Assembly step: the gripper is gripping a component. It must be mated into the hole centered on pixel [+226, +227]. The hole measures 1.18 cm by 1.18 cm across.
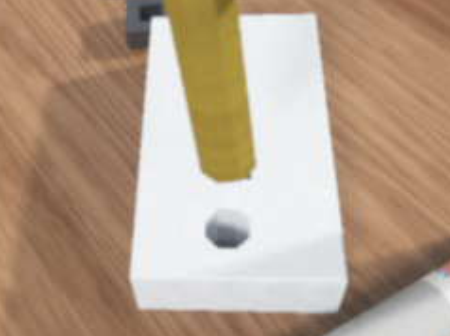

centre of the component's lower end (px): (228,161)
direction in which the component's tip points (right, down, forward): [0.18, 0.71, 0.68]
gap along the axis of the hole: 42 mm
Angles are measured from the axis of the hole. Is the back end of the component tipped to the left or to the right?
left
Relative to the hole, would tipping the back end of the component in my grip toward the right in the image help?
Yes
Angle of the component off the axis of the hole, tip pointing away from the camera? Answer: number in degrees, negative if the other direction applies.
-8
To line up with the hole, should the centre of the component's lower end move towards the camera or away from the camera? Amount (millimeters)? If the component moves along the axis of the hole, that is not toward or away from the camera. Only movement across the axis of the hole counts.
away, 8 mm
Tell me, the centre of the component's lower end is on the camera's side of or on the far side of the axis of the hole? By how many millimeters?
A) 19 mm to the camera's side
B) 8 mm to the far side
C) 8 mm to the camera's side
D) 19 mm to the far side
C
